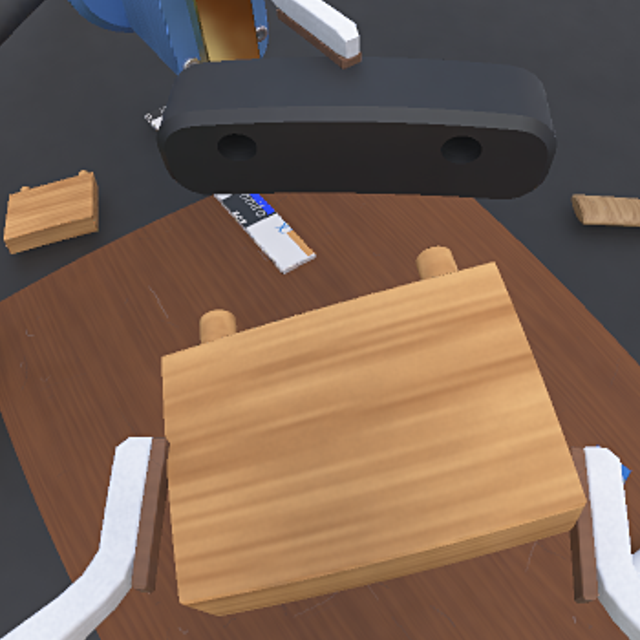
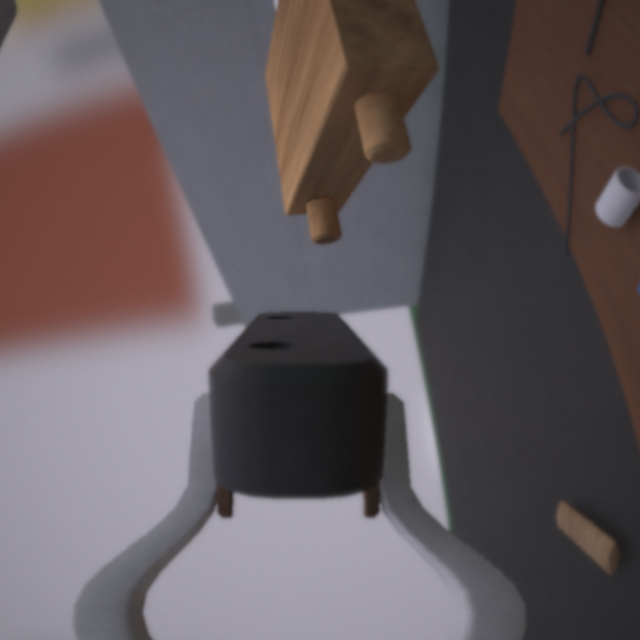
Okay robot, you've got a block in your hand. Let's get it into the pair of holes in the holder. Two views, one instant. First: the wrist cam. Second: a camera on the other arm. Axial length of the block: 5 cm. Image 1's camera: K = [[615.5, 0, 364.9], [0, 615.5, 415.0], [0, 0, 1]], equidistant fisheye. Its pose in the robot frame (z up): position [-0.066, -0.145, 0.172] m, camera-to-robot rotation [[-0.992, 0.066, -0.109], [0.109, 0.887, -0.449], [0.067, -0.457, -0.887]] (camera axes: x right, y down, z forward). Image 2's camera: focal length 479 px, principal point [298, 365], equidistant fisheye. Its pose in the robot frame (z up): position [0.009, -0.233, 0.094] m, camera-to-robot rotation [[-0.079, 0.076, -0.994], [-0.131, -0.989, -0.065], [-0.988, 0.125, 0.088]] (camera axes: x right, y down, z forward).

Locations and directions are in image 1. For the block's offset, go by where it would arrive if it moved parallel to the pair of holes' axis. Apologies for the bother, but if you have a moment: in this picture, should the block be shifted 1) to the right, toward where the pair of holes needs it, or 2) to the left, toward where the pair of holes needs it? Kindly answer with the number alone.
1
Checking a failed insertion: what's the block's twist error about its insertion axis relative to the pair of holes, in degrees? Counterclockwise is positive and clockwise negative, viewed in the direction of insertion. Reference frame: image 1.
10°
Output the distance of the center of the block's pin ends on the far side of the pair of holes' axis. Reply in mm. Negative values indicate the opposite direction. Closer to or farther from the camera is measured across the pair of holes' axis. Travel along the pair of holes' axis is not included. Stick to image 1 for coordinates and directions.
13.0
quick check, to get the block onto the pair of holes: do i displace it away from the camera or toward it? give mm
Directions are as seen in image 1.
toward the camera, 13.0 mm
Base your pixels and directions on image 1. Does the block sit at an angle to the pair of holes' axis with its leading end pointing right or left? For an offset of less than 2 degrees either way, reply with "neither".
left
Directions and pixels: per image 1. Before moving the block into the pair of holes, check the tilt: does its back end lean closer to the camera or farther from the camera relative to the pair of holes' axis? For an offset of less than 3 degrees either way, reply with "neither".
closer
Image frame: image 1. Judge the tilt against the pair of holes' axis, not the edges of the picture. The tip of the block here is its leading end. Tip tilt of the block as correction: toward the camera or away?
As correction, the tip should be tilted 9° toward the camera.
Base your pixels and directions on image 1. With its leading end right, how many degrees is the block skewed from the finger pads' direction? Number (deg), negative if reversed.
-13
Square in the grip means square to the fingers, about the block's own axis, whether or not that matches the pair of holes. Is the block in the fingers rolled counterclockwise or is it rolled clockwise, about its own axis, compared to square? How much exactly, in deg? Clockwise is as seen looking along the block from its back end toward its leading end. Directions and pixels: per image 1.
counterclockwise, 11 degrees
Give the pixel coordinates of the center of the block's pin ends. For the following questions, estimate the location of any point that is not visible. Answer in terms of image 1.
[323, 286]
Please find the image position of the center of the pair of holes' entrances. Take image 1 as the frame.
[348, 146]
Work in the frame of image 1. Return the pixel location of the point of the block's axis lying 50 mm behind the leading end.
[384, 569]
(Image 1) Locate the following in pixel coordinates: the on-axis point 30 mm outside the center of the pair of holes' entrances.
[341, 290]
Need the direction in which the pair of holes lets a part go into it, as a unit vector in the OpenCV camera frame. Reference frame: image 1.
[0.02, -0.94, 0.33]
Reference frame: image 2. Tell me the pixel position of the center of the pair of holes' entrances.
[278, 328]
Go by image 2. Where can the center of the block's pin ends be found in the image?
[351, 206]
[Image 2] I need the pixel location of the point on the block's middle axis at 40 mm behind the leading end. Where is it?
[316, 32]
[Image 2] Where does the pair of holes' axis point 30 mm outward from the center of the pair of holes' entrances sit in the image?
[278, 164]
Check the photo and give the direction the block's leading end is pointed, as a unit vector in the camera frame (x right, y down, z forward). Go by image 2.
[0.14, 0.99, -0.03]
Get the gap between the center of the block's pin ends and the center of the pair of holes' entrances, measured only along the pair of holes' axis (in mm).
21.7 mm
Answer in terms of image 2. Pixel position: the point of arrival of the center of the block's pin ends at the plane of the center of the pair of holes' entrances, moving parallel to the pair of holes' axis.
[350, 331]
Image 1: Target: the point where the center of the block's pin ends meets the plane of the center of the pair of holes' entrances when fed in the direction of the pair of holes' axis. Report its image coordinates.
[329, 191]
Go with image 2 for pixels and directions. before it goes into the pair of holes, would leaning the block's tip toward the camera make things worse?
yes
